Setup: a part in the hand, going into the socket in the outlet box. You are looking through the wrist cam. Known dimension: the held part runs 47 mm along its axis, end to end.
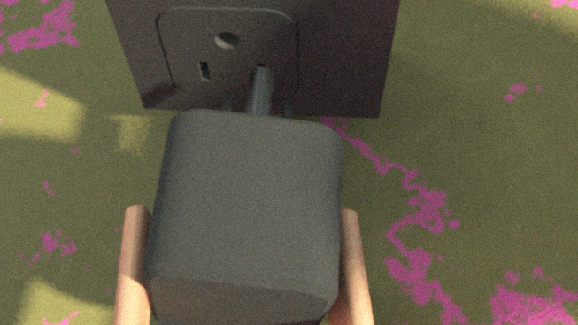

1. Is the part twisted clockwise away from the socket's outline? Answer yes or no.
Yes
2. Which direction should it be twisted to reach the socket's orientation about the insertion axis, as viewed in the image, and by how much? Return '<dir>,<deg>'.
counterclockwise,8
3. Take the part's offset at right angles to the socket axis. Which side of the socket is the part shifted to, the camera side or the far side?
The camera side, 3.4 mm.
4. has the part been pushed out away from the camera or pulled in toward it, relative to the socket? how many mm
pulled in toward the camera, 3.4 mm
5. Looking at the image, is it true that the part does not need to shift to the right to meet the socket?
Yes
